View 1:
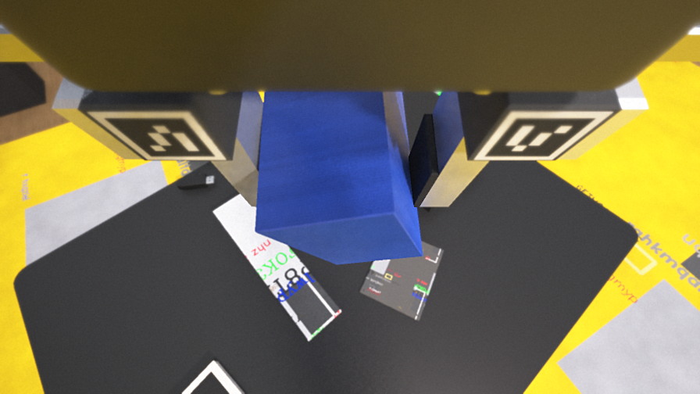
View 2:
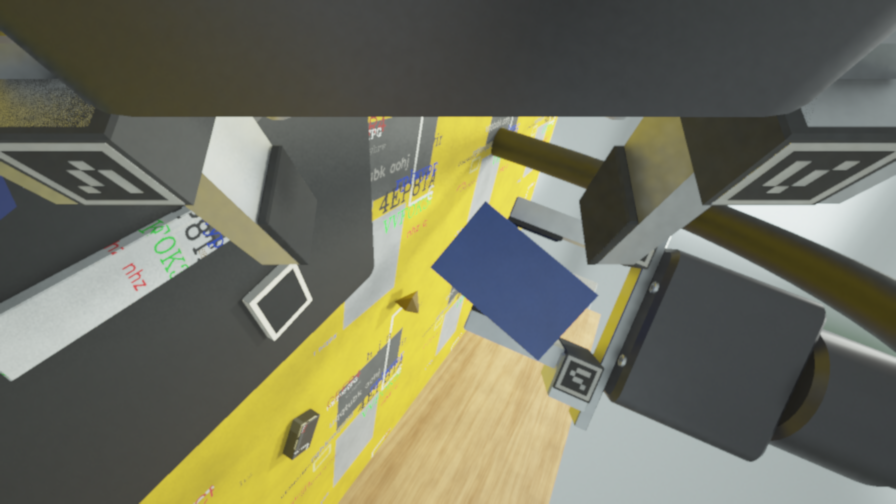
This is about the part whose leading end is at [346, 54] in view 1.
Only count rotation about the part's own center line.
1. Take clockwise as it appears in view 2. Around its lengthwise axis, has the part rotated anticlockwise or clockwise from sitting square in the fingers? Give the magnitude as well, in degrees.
Clockwise, 18°
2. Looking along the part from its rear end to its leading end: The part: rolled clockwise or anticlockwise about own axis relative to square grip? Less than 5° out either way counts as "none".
Anticlockwise
